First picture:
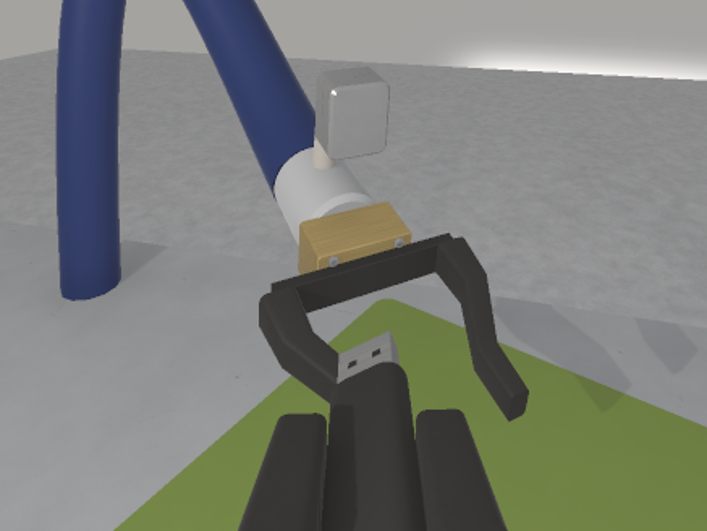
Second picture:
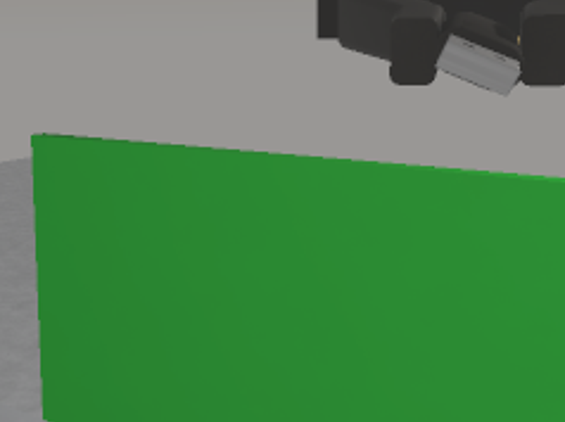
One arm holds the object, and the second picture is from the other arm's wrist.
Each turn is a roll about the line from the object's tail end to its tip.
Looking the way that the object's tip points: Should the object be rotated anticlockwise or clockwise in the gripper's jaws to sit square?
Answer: Clockwise
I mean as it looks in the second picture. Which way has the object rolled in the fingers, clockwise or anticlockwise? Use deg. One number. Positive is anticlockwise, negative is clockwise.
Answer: -23.6
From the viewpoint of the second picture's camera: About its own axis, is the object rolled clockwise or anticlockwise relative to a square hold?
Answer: Clockwise
